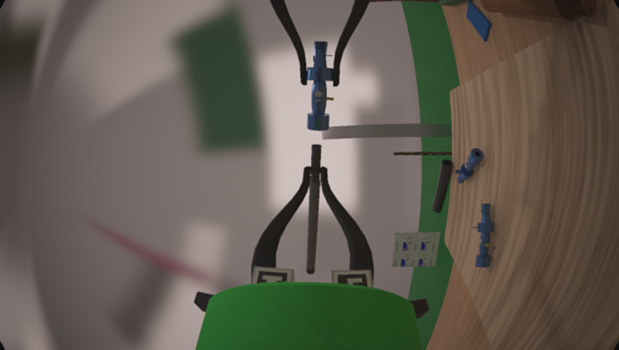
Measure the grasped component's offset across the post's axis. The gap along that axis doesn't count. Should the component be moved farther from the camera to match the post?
No

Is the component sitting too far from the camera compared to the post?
Yes
